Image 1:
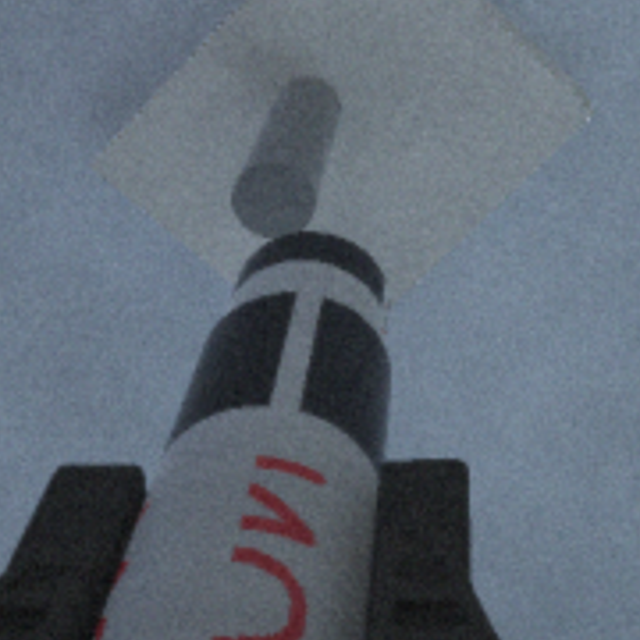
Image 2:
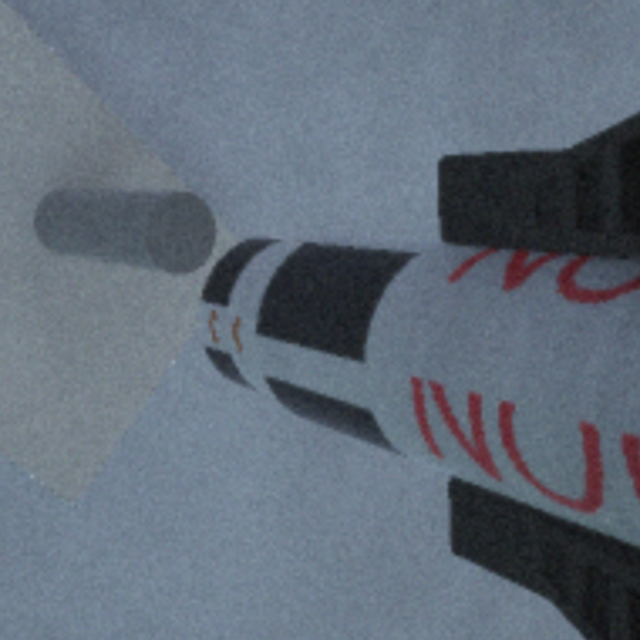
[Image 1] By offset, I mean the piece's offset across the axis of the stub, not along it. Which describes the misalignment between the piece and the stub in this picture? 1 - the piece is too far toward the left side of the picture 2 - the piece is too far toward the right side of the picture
2

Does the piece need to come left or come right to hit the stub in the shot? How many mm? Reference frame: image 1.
Left, 8.9 mm

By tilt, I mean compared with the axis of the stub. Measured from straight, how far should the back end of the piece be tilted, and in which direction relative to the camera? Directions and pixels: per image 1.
4°, toward the camera

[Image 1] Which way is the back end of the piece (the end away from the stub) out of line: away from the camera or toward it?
Away from the camera
